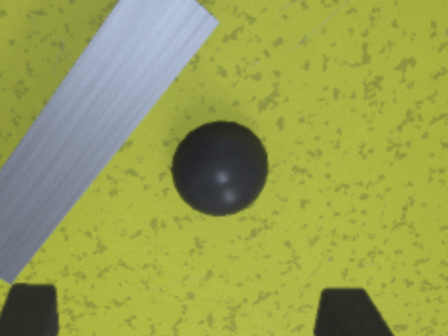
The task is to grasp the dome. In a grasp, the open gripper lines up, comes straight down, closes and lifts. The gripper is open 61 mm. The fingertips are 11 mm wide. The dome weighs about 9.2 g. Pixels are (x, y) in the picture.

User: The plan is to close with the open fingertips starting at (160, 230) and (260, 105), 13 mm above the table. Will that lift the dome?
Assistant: No
